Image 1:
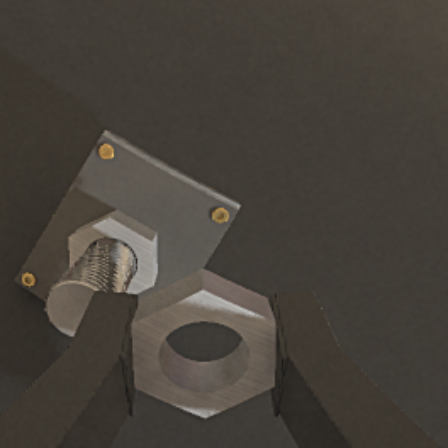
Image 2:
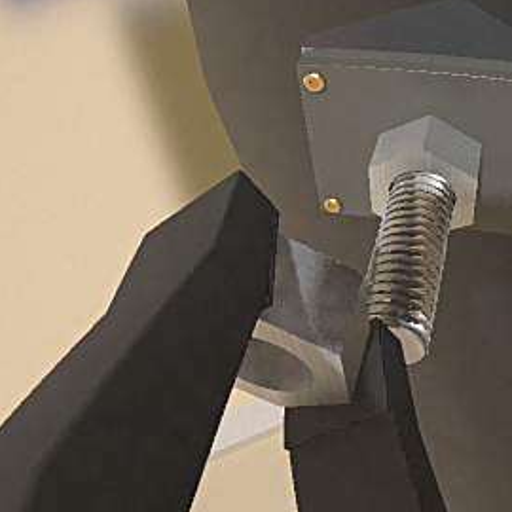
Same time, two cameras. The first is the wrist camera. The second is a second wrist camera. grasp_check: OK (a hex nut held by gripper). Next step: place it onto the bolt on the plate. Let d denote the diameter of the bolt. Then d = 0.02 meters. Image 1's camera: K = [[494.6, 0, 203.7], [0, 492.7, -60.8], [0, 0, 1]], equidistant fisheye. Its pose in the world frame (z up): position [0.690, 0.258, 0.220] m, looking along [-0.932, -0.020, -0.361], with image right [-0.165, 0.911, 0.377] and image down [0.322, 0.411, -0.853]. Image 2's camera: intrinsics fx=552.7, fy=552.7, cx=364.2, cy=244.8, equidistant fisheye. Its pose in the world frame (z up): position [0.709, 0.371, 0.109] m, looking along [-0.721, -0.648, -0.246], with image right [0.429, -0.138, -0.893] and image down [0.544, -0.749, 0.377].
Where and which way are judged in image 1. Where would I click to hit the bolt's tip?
[77, 311]

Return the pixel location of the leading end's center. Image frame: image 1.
[204, 330]

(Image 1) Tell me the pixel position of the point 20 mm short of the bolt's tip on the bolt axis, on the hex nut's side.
[58, 338]

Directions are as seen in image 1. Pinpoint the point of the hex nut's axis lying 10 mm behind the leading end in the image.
[204, 346]

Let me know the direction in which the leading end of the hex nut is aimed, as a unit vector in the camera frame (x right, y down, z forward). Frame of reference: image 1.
[0.00, 0.35, 0.94]

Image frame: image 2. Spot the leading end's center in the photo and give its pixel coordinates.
[288, 290]

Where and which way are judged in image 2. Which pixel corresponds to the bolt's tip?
[387, 346]

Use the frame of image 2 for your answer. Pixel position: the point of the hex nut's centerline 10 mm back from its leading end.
[272, 333]

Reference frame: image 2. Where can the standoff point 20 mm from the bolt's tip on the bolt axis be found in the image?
[369, 420]

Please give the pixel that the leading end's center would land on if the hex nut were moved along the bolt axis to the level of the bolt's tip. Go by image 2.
[300, 257]

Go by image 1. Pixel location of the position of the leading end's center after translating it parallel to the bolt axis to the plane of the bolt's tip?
[204, 318]

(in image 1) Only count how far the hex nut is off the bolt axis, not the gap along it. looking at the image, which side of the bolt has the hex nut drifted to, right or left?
right

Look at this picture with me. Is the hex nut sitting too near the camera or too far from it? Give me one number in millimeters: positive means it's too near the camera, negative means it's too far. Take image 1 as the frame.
+10 mm

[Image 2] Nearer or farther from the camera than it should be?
nearer

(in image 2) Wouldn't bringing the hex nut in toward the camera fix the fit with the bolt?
No
